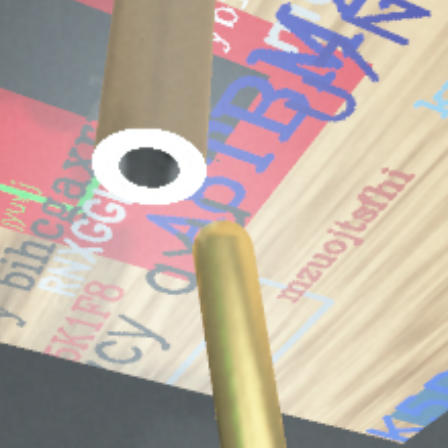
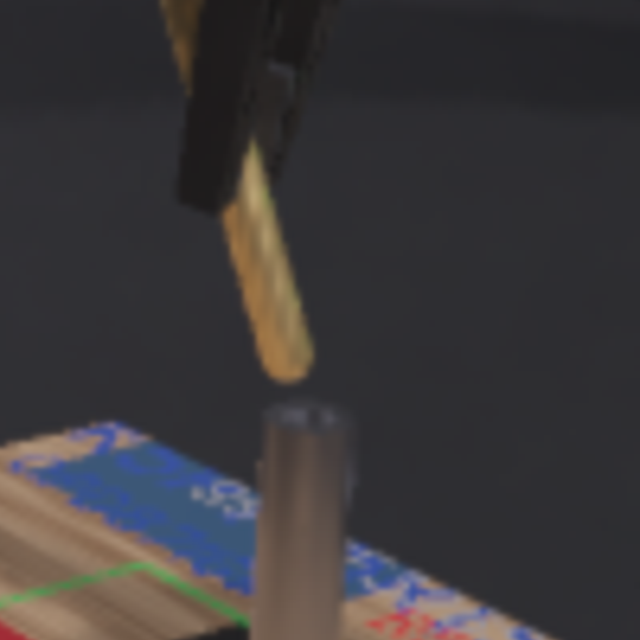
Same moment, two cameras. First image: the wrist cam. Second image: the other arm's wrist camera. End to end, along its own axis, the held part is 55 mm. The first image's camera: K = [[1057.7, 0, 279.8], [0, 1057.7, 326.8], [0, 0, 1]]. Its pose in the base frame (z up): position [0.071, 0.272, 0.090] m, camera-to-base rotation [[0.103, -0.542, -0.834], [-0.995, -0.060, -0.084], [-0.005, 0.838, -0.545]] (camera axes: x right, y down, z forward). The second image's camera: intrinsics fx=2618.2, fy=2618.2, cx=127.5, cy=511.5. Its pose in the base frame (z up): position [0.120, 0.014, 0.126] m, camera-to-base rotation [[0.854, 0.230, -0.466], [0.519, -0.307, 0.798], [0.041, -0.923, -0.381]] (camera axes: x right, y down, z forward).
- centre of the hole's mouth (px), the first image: [149, 168]
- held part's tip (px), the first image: [218, 223]
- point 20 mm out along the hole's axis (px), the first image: [133, 337]
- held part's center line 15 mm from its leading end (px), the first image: [242, 373]
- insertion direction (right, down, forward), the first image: [0.00, -0.84, 0.55]
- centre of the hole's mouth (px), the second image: [311, 417]
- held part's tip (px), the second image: [293, 378]
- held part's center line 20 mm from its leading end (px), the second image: [249, 218]
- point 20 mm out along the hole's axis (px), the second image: [322, 255]
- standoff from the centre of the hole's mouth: 7.1 mm
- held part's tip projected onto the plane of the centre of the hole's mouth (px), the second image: [289, 435]
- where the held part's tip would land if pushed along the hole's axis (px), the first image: [221, 167]
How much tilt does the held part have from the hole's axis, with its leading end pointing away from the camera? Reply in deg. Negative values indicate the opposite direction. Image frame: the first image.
-15
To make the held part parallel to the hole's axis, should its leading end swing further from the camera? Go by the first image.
yes
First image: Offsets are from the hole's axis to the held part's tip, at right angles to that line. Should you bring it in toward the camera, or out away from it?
Out away from it
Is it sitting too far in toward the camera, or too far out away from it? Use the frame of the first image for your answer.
Too far in toward the camera
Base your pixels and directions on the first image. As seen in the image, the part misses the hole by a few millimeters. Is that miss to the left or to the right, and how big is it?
To the right, 7.1 mm
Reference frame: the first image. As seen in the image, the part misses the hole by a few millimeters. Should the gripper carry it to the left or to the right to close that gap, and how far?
To the left, 7.1 mm
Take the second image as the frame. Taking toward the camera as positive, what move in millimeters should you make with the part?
-6.8 mm
